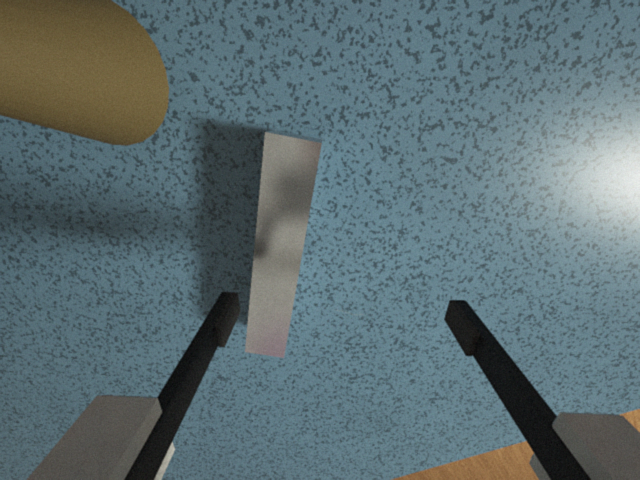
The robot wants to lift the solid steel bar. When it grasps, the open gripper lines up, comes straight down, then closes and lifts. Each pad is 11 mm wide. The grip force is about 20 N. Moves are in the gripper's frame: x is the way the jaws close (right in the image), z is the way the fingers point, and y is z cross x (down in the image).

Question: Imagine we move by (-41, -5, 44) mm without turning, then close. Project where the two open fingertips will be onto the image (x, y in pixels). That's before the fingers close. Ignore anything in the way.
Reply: (190, 245) and (344, 250)

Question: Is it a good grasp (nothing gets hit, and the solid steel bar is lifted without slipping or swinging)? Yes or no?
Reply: Yes
